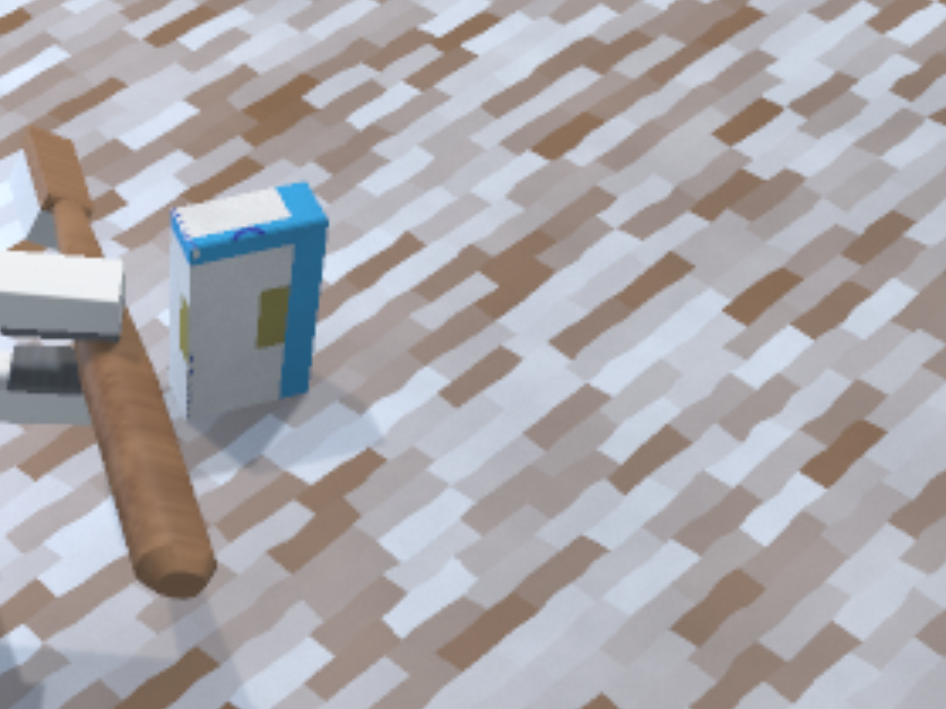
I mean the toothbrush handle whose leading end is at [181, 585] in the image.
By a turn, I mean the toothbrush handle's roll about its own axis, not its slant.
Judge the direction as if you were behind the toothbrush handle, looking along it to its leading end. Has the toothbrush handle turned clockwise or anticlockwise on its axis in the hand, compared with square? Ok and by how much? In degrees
30° anticlockwise
